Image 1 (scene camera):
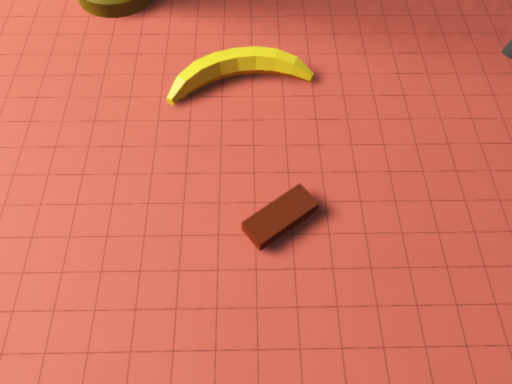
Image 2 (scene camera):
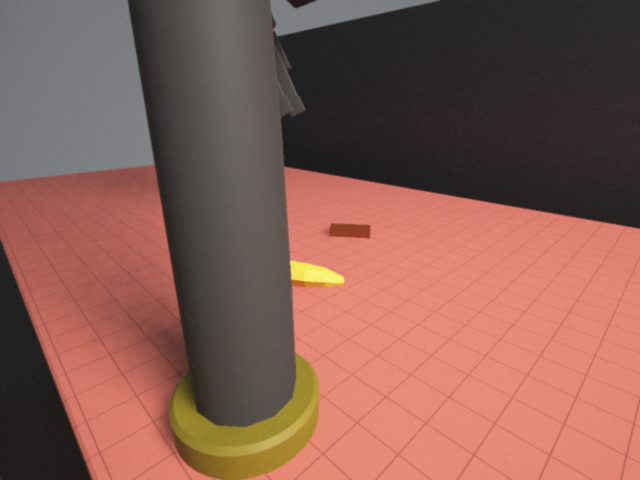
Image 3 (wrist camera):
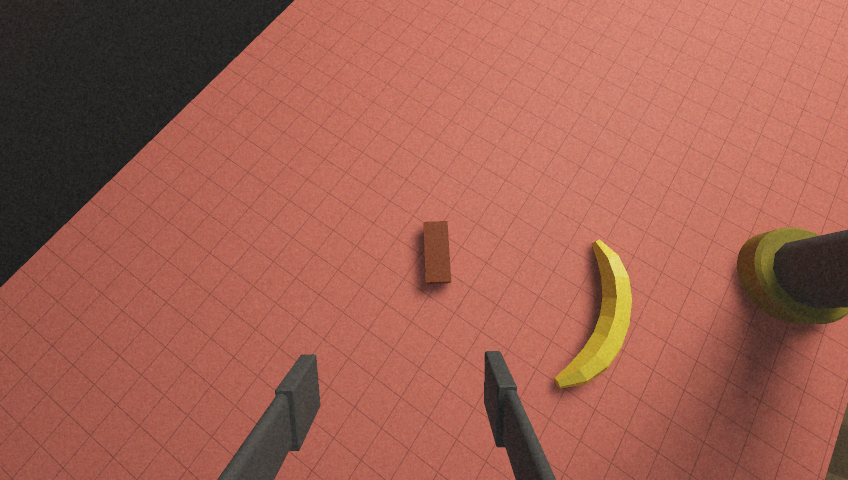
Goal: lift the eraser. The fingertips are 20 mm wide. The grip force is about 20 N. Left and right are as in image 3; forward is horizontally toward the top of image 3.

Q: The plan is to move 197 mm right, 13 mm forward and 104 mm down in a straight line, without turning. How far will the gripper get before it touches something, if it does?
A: All the way
